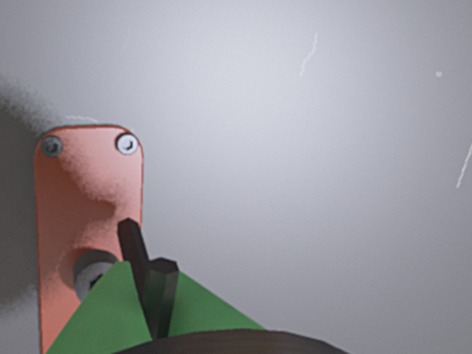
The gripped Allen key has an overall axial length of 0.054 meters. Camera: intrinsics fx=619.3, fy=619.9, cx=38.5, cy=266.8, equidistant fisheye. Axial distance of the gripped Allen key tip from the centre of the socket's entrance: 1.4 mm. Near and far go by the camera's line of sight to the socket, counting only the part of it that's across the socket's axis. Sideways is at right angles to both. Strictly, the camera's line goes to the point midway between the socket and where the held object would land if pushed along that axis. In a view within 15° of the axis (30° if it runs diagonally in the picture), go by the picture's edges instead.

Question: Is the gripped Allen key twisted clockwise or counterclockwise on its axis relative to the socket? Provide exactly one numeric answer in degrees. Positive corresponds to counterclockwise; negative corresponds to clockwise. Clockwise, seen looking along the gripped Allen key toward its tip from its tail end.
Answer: -3
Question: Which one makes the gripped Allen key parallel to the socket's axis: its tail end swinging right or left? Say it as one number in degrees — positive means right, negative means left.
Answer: +4
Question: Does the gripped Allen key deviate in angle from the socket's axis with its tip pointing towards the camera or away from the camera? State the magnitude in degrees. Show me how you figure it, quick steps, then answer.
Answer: If it were straight, the gripped Allen key would be seen about 25° from end-on
It's seen about 29° from end-on
Its tail end leans 29 - 25 = 4° away from the camera, so its tip points towards the camera
Answer: 4° towards
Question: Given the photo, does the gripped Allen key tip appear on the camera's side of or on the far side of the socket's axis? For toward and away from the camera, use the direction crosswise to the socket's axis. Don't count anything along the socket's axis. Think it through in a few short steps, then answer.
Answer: Tip at (127,227), socket at (100,286)
Gap along the axis ≈ 1.4 mm
Pushed straight in, it lands at (126,225)
Its miss has a component of 48.9 px towards the camera
Scale that way ≈ 2.91 px/mm
Offset = 48.9 / 2.91 = 16.8 mm
Answer: Camera's side
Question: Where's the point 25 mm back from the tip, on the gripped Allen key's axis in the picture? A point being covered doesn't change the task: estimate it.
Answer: (138,271)
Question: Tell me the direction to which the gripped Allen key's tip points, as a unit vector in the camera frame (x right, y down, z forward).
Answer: [0.00, -0.53, 0.85]
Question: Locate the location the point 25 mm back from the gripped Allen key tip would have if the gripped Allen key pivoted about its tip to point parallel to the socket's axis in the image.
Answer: (143,263)
